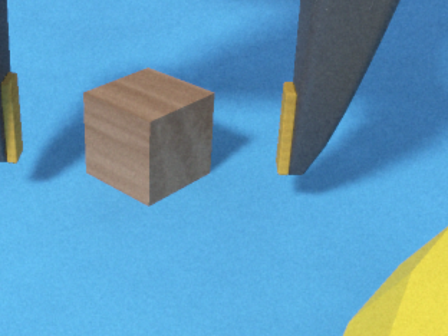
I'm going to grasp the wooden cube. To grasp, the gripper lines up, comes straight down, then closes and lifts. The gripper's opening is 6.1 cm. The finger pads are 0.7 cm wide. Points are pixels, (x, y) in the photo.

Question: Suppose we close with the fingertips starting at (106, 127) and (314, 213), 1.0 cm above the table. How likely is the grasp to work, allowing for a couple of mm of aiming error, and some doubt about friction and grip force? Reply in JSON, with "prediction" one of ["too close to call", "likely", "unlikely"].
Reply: {"prediction": "too close to call"}
